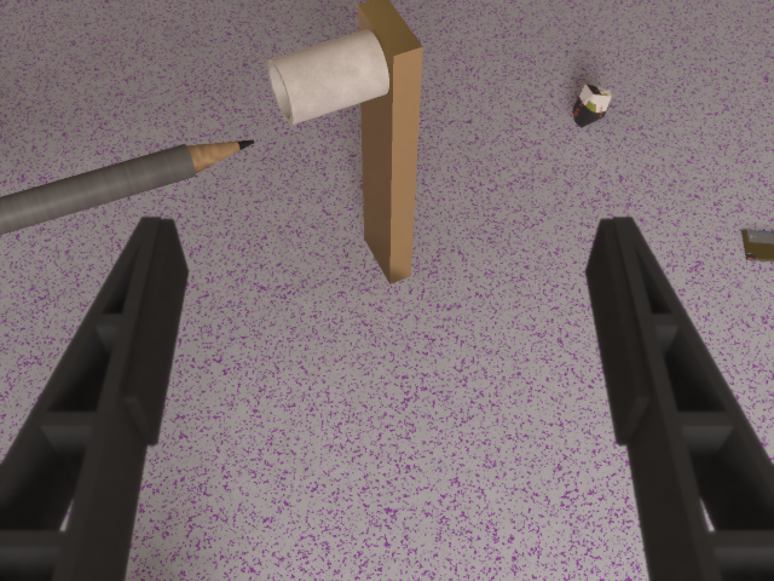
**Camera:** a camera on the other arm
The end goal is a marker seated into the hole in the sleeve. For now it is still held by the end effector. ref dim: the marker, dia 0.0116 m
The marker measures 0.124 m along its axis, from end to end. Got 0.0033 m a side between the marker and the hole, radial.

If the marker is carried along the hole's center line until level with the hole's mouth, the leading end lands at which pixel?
[284, 131]
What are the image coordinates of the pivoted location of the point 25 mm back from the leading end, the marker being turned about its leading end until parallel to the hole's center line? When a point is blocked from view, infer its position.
[184, 164]
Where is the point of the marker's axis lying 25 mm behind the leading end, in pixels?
[184, 161]
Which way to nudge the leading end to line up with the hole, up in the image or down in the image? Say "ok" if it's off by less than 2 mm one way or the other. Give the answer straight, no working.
up
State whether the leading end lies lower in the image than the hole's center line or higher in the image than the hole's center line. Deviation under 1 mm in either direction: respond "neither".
lower
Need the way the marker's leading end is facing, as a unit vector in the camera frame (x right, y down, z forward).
[0.91, -0.33, 0.27]
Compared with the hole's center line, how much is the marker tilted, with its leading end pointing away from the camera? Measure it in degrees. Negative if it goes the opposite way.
2
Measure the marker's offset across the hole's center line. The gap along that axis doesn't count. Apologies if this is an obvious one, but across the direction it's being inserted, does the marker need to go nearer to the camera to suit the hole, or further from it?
nearer
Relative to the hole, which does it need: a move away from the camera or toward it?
toward
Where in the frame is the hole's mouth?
[280, 92]
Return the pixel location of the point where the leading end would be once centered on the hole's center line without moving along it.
[247, 102]
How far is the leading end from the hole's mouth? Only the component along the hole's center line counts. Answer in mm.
11.5 mm
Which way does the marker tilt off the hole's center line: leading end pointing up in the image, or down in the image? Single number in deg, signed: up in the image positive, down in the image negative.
-2
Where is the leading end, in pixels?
[253, 141]
